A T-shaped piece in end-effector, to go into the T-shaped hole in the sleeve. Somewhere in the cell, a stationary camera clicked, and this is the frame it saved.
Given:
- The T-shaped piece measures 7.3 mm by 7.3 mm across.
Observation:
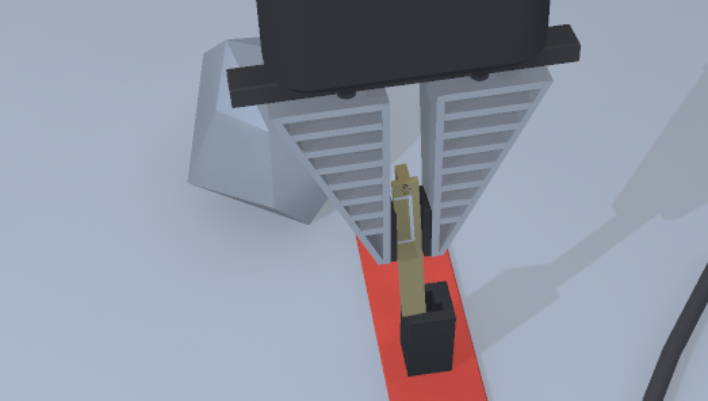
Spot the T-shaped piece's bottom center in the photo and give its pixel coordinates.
(411, 305)
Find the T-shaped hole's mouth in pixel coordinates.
(428, 301)
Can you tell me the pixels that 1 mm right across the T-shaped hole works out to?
3.1
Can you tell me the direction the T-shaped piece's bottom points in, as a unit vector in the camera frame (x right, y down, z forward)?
[0.07, 0.63, 0.77]
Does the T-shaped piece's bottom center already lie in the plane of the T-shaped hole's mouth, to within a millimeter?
no
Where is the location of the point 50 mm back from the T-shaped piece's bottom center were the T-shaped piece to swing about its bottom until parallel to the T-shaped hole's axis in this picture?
(415, 200)
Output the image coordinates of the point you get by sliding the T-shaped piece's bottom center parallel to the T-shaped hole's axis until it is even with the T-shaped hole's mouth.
(411, 319)
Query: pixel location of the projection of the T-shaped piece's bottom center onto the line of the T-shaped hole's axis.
(429, 287)
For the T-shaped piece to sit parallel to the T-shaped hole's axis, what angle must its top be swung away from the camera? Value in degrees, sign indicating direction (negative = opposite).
0.8
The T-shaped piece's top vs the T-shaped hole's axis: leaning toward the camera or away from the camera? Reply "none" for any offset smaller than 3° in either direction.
none
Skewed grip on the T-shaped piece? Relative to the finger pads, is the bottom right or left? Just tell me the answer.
right
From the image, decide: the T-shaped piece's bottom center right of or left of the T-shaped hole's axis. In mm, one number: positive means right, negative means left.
-5.2
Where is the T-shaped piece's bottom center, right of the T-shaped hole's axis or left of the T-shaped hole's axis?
left
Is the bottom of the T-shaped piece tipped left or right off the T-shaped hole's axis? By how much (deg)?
right, 3.5°
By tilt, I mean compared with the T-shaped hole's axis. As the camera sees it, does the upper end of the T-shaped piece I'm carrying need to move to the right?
Yes
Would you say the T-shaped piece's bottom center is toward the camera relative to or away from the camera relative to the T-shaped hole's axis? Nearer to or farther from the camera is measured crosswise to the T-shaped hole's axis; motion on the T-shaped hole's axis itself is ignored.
toward
